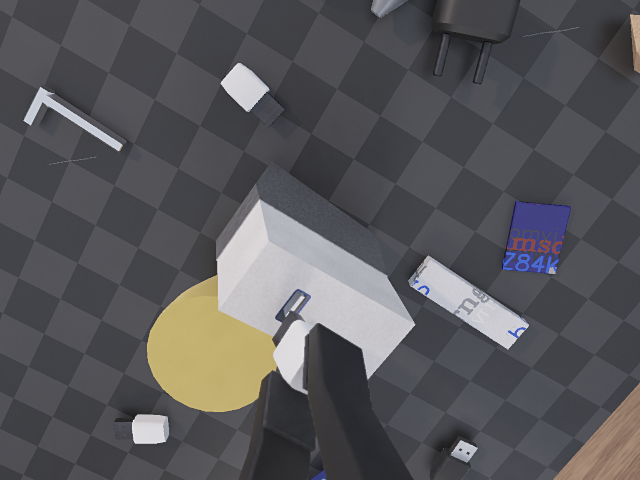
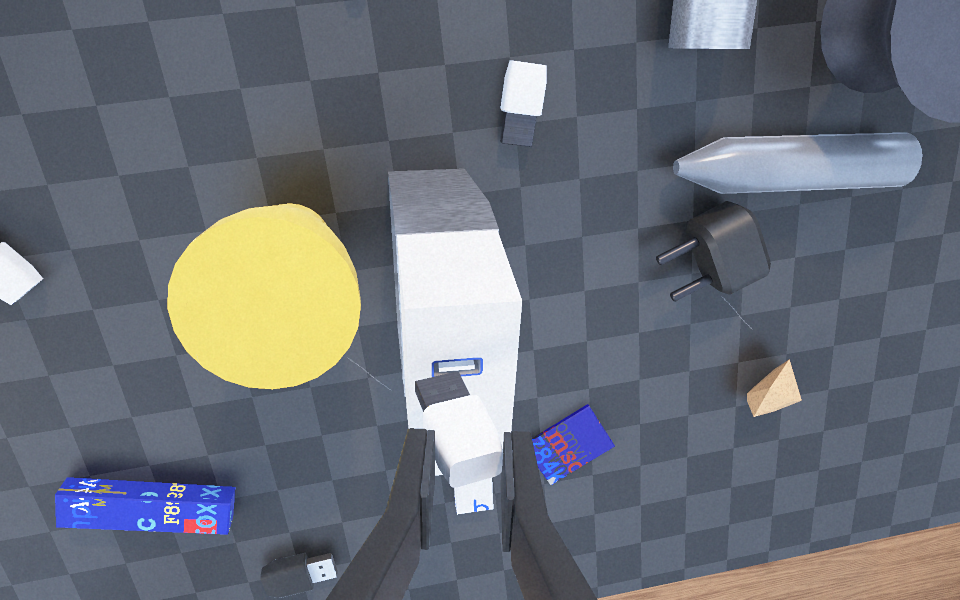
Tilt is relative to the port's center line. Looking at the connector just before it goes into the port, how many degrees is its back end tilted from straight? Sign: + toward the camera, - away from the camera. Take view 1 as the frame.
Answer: +8°
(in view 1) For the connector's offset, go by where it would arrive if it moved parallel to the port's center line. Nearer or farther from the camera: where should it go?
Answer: nearer
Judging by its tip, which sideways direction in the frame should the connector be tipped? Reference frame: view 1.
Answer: Right
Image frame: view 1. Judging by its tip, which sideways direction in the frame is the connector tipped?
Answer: Left
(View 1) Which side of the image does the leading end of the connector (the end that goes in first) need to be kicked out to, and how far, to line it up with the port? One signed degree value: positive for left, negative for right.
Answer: -9°
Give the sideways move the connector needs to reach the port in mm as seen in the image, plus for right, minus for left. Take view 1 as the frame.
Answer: +3.7 mm
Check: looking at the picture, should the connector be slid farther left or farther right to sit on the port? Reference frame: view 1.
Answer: Farther right
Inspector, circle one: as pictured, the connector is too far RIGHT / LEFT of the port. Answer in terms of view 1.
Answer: Left
